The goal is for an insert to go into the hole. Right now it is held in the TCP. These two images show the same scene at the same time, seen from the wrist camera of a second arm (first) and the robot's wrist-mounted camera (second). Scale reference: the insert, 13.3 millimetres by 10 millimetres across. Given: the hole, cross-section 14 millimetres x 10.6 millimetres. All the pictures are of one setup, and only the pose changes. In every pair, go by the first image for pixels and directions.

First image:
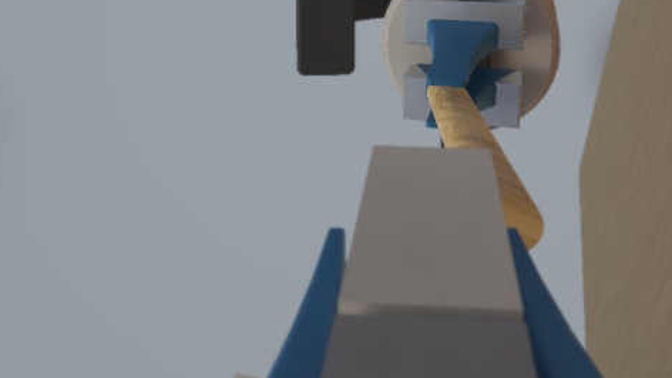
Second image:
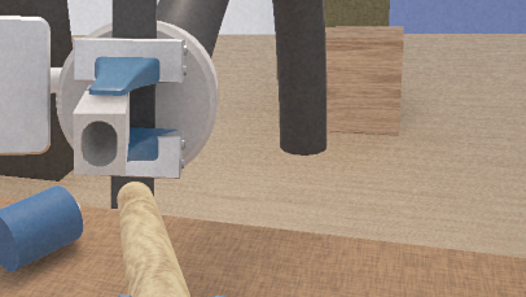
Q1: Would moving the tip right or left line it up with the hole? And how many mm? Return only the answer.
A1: Left, 12.7 mm
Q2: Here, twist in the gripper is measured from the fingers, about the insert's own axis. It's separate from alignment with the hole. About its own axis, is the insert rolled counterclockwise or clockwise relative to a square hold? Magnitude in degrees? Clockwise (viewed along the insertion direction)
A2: Counterclockwise, 26°
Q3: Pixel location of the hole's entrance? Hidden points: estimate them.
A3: (430, 191)

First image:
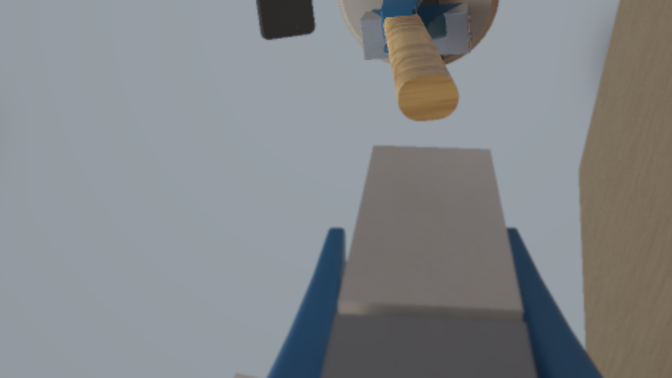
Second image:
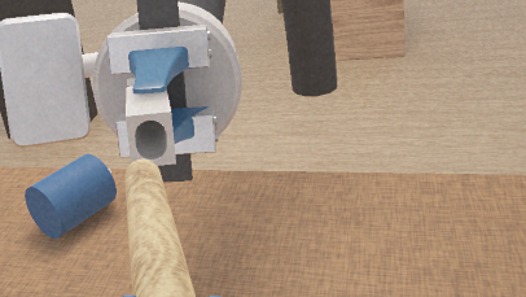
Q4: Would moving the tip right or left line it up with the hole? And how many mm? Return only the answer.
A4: Right, 0.7 mm
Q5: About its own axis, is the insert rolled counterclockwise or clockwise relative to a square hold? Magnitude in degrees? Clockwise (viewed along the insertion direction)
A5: 0°
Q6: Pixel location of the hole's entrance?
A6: (430, 191)

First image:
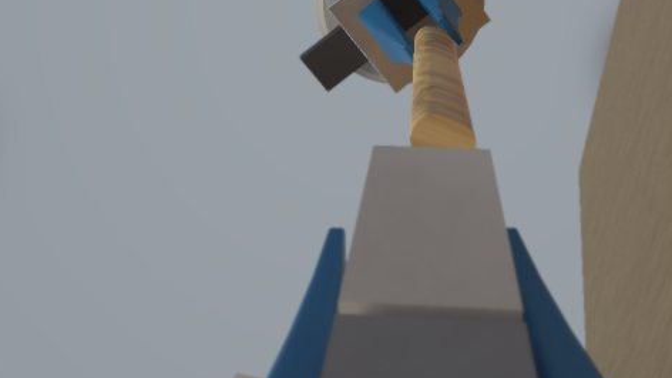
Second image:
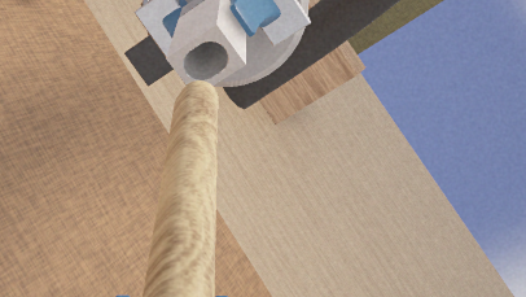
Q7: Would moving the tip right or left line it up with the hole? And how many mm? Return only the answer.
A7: Left, 2.3 mm
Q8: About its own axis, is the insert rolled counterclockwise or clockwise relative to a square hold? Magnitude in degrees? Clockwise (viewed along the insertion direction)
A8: Clockwise, 30°
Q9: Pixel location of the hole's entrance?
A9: (430, 191)

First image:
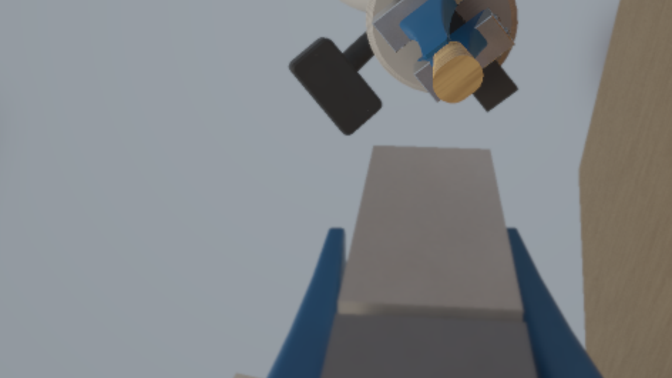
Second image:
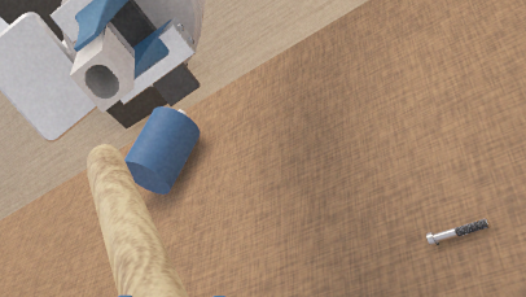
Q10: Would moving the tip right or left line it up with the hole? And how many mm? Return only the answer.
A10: Left, 6.5 mm
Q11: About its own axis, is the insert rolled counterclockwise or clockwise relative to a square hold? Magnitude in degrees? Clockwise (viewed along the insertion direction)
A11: Counterclockwise, 1°
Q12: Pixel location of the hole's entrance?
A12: (430, 191)
